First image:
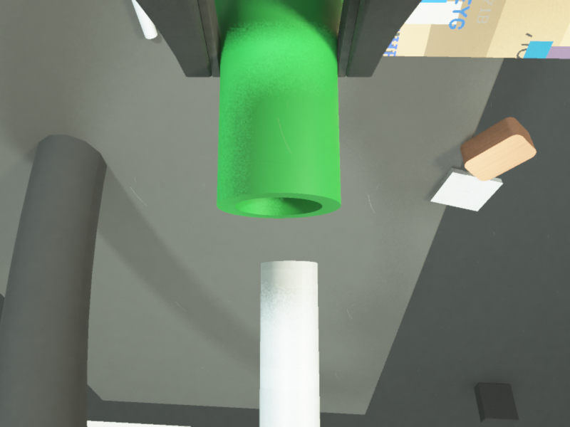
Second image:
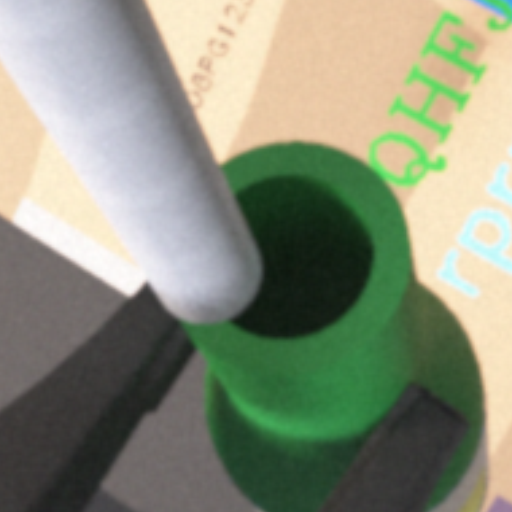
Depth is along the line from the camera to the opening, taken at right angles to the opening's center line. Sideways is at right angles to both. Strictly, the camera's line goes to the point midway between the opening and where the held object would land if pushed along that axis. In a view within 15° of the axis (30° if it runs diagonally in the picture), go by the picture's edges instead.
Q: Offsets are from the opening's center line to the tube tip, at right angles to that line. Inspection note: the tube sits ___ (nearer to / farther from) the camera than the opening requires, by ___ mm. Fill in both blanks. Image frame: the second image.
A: Nearer to, 2.0 mm
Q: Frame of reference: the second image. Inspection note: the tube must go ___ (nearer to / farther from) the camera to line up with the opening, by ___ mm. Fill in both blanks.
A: Farther from, 2.0 mm
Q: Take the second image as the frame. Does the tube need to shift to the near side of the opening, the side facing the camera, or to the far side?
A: far
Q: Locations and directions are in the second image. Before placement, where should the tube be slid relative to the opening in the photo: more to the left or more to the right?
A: It should be slid more to the right.
